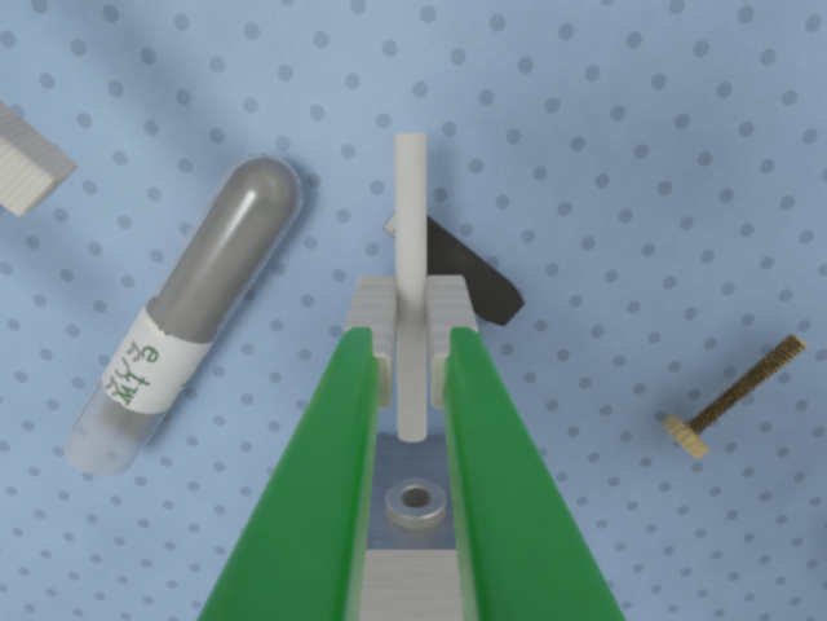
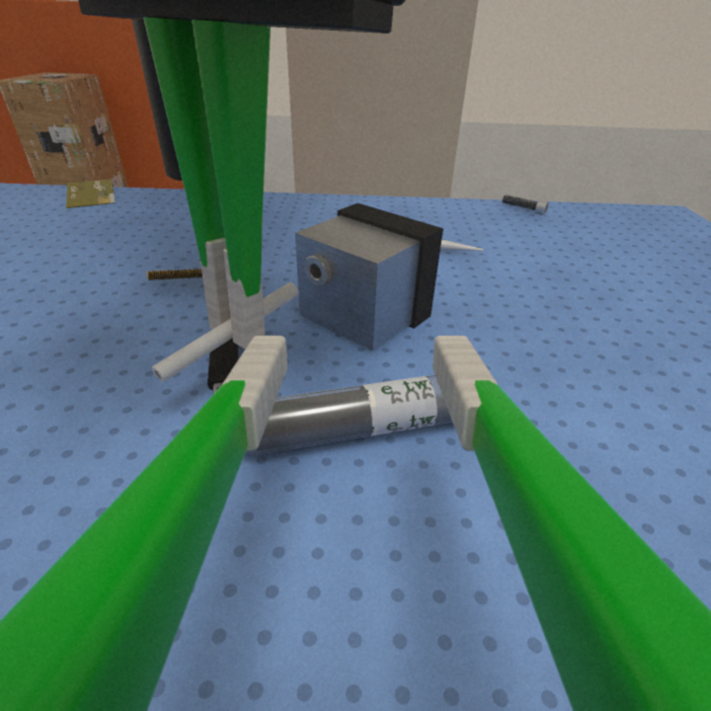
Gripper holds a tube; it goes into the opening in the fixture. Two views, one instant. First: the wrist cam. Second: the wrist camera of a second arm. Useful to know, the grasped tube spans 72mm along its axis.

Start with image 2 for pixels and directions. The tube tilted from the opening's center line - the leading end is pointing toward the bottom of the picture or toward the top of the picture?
up
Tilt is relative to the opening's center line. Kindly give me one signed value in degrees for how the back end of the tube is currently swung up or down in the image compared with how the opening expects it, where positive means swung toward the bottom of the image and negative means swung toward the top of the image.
+5.1°
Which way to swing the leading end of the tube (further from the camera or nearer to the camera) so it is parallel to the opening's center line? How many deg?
further, 3.3 degrees
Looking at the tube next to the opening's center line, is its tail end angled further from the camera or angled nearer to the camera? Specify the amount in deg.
further, 3.3 degrees
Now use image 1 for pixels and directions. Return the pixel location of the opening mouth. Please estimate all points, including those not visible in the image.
(415, 496)
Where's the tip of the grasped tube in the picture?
(412, 435)
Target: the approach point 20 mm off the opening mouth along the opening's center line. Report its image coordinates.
(416, 428)
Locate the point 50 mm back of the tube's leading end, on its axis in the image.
(410, 234)
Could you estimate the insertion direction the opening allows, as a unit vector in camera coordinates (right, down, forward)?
[0.00, 0.95, 0.32]
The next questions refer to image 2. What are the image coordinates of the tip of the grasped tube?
(292, 289)
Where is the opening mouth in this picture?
(315, 271)
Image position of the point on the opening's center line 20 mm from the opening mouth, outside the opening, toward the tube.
(284, 286)
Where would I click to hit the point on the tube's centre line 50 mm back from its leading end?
(205, 344)
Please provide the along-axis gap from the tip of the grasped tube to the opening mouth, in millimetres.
16.2 mm
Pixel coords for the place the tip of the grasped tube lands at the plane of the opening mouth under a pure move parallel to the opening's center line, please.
(316, 277)
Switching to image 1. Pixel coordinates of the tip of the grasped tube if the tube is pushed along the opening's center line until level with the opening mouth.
(412, 489)
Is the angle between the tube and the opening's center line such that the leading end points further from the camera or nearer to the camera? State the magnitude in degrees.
nearer, 6.1 degrees
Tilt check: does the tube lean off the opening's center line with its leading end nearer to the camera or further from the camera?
nearer
